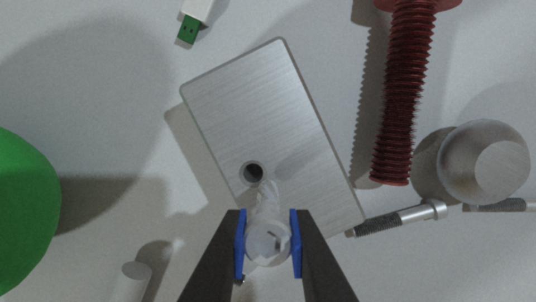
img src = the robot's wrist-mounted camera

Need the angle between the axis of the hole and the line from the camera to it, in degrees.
13
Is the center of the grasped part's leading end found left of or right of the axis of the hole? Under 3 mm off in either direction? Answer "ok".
Right
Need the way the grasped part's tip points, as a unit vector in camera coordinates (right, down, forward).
[0.00, -0.14, 0.99]
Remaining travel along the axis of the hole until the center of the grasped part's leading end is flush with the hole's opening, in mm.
Can't tell exactly when looking along the axis: about 0 to 9 mm. A side view would help.
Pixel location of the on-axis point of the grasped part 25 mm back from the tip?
(267, 209)
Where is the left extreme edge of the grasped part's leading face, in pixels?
(258, 189)
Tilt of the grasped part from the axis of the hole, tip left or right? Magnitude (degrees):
0°
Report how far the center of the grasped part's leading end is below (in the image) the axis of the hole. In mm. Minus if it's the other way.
5
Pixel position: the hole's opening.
(253, 174)
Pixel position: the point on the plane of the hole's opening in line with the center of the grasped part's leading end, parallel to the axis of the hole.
(267, 184)
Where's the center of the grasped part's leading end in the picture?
(267, 189)
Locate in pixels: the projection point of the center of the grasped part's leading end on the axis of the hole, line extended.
(252, 177)
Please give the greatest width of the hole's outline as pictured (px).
20
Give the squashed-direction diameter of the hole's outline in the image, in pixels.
20
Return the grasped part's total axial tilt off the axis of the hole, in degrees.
0
